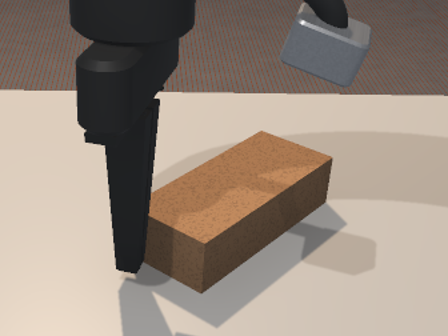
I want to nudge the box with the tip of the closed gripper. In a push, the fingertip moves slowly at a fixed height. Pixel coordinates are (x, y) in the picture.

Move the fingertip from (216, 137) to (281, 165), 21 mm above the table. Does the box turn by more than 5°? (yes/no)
yes
